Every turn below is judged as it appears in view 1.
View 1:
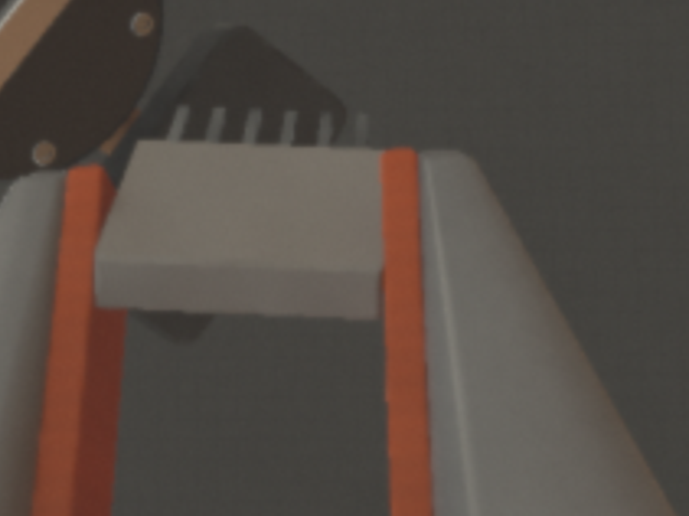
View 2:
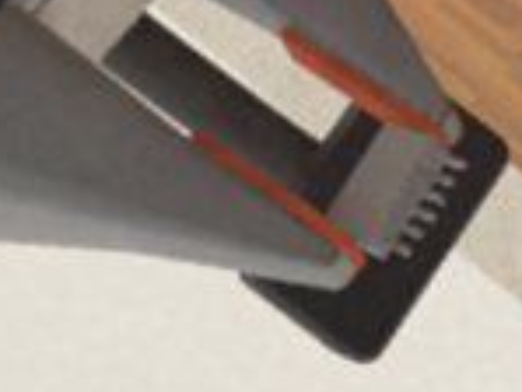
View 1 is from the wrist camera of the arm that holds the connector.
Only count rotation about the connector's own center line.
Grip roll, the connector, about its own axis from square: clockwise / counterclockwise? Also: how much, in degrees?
6° clockwise
